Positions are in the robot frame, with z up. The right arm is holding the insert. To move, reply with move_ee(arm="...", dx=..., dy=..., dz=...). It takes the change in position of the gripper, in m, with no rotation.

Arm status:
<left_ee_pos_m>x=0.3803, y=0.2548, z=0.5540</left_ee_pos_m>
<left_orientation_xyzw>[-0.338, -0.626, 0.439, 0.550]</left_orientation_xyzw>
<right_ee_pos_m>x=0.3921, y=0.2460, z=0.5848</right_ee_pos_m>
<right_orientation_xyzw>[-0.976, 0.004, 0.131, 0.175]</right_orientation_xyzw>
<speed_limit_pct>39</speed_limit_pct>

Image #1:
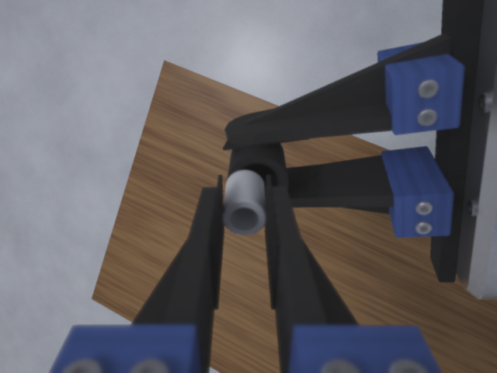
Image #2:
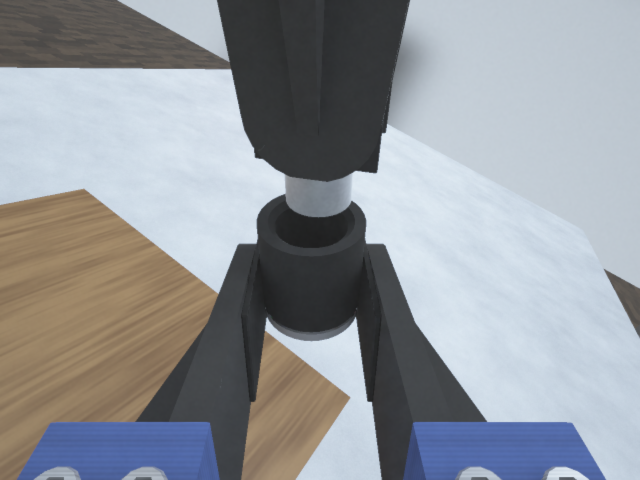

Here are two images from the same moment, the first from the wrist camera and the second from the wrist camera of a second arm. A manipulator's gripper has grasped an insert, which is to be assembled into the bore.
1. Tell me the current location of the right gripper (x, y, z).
x=0.3921, y=0.2460, z=0.5848
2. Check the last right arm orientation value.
[-0.976, 0.004, 0.131, 0.175]
